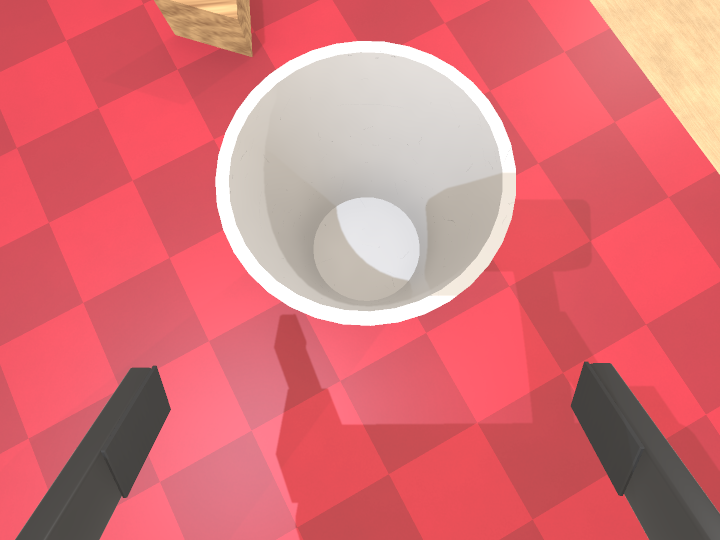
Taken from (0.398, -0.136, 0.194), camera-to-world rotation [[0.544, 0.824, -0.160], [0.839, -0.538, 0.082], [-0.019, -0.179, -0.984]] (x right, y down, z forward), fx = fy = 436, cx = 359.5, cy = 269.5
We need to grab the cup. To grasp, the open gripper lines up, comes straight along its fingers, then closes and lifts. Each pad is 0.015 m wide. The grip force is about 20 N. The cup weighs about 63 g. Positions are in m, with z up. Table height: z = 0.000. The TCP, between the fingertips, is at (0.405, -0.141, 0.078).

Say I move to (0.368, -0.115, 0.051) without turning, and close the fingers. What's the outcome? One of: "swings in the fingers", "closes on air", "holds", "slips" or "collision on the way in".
holds

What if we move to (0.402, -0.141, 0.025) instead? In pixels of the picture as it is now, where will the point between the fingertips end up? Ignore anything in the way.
(363, 365)

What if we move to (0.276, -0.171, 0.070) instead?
(67, 82)

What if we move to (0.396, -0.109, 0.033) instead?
(428, 305)

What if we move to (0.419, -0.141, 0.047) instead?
(390, 412)

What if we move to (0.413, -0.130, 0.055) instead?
(413, 380)

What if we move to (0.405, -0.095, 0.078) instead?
(513, 288)

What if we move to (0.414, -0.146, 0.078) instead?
(371, 425)

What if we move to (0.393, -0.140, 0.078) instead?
(345, 342)
